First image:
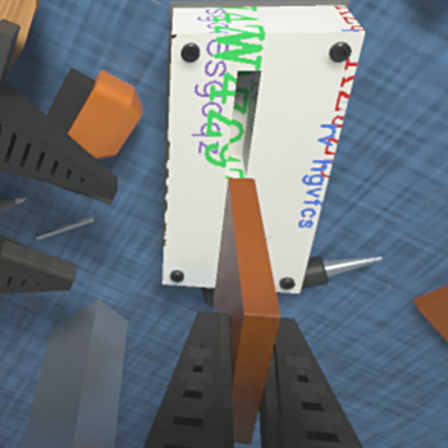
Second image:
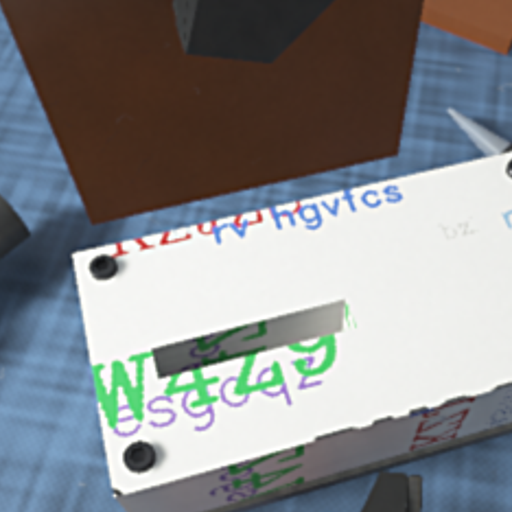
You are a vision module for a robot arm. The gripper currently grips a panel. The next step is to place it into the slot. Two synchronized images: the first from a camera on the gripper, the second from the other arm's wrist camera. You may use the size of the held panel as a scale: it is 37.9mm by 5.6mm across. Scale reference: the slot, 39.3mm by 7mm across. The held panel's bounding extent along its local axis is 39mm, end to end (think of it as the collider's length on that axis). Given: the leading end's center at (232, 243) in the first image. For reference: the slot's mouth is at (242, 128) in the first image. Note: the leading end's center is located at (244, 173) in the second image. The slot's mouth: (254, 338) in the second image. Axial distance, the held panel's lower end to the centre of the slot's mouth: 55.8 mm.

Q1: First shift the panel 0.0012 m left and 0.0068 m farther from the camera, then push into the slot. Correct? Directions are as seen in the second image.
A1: Yes. It's already straight, so go ahead.
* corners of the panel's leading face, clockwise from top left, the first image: (227, 176), (254, 177), (235, 299), (213, 297)
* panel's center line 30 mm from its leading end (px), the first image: (243, 346)
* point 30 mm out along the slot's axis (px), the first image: (251, 182)
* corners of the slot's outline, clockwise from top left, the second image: (150, 348), (346, 298), (357, 328), (157, 380)
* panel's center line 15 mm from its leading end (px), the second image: (234, 78)
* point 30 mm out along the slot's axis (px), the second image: (243, 249)
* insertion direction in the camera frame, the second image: [0.00, 0.49, 0.87]
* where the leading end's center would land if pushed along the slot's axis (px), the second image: (264, 369)
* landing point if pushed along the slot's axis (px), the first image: (219, 128)
